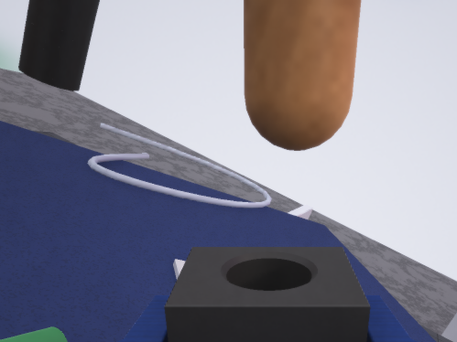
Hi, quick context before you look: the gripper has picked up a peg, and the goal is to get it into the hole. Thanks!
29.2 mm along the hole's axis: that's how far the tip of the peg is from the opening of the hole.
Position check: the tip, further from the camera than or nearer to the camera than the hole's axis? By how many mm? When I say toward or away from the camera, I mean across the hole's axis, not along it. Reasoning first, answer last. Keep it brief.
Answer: Tip at [295, 149], hole at [269, 269]
Gap along the axis ≈ 29.2 mm
Pushed straight in, it lands at [292, 282]
Its miss has a component of 13.5 px nearer to the camera
Scale that way ≈ 1.76 px/mm
Offset = 13.5 / 1.76 = 7.7 mm
=> nearer, 7.7 mm

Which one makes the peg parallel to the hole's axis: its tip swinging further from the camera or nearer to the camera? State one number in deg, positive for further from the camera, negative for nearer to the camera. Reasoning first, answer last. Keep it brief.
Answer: Tip at [295, 149]
20 mm back along its center line: [300, 33]
If it were straight, that would be at [298, 32]
The difference has a component of 0.1 px further from the camera
At about 0.69 px/mm, that's 0.1 / 0.69 = 0.1 mm
Its back end leans asin(0.1 / 20) = 0° that way
=> 0

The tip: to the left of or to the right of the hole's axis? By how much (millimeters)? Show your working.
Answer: Tip at [295, 149], hole at [269, 269]
Gap along the axis ≈ 29.2 mm
Pushed straight in, it lands at [292, 282]
Its miss has a component of 23.1 px to the right
Scale that way ≈ 4.26 px/mm
Offset = 23.1 / 4.26 = 5.4 mm
=> right, 5.4 mm

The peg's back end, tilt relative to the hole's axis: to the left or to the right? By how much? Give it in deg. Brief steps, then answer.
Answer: Tip at [295, 149]
20 mm back along its center line: [300, 33]
If it were straight, that would be at [298, 32]
The difference has a component of 1.8 px to the right
At about 5.64 px/mm, that's 1.8 / 5.64 = 0.3 mm
Its back end leans asin(0.3 / 20) = 1° that way, so its tip points to the left
=> right, 1°

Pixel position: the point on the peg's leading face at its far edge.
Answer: [295, 148]

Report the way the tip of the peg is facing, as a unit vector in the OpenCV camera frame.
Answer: [-0.02, 0.91, 0.41]

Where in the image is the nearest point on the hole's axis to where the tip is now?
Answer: [269, 144]
